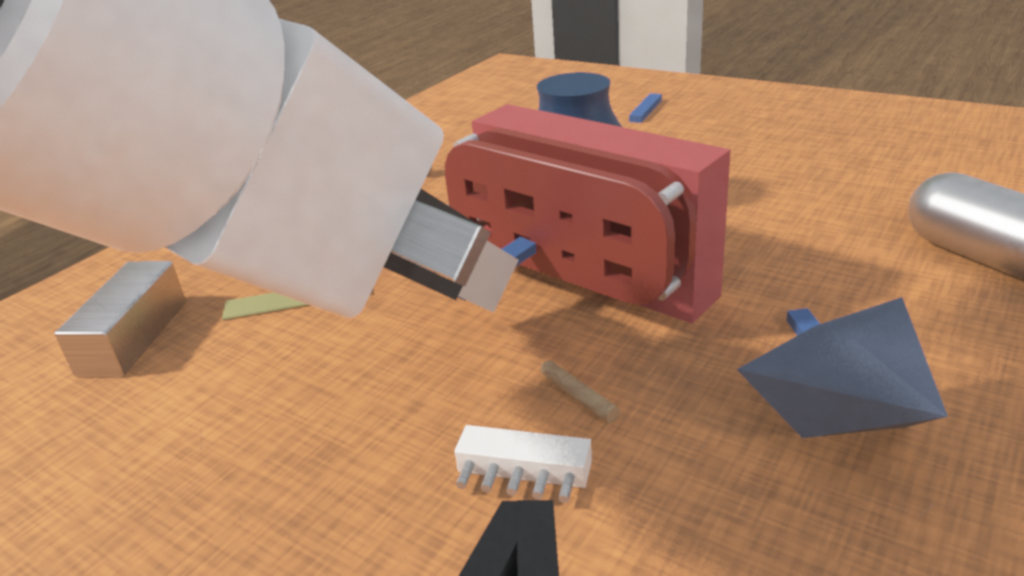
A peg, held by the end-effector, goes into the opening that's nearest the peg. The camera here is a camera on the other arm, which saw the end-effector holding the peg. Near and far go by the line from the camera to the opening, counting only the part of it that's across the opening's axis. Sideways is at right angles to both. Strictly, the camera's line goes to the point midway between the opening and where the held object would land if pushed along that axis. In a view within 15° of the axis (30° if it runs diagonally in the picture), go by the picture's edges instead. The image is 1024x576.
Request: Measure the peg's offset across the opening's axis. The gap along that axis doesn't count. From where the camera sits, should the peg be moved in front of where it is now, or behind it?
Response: behind
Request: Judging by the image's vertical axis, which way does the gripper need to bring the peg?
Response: Up
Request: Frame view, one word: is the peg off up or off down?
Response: down
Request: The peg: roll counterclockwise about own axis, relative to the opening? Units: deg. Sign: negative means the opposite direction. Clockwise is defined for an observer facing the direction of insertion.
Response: -4
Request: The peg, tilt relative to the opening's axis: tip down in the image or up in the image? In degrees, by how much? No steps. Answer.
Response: 0 degrees
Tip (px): [528, 244]
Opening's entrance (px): [522, 240]
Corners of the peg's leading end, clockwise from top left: [520, 236], [535, 243], [536, 252], [520, 246]
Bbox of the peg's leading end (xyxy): [520, 236, 536, 252]
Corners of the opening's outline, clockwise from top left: [513, 232], [530, 237], [531, 249], [514, 243]
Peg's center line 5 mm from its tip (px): [520, 250]
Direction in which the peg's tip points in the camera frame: [0.64, -0.45, 0.62]
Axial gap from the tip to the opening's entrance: 1 mm
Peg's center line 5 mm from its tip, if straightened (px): [520, 250]
